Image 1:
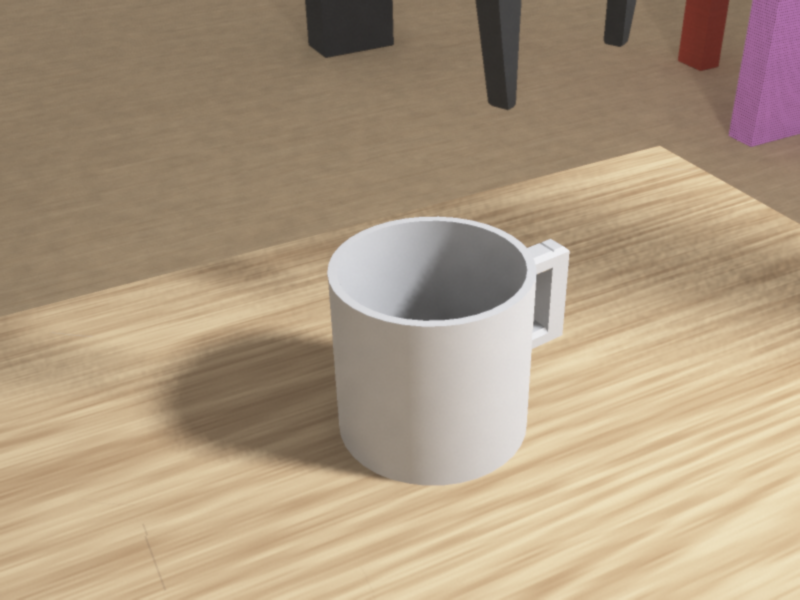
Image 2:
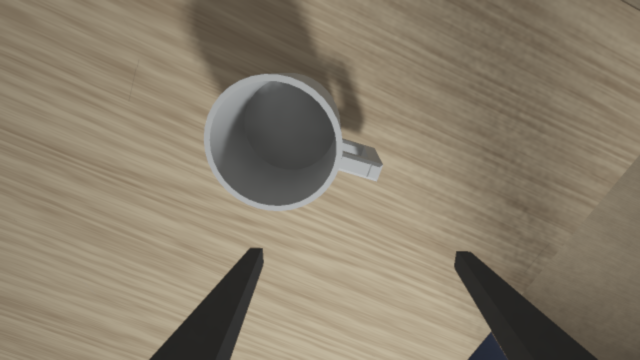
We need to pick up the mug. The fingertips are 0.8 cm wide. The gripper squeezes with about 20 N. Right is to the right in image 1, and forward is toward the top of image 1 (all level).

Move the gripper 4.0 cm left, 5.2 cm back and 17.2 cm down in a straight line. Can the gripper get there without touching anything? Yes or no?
No
